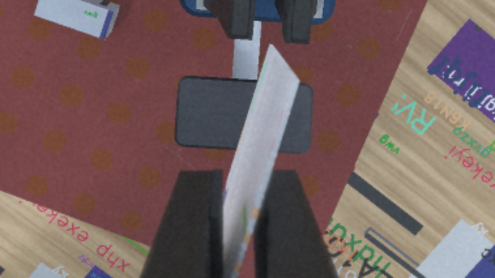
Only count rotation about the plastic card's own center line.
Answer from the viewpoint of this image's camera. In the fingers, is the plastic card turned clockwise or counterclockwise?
clockwise
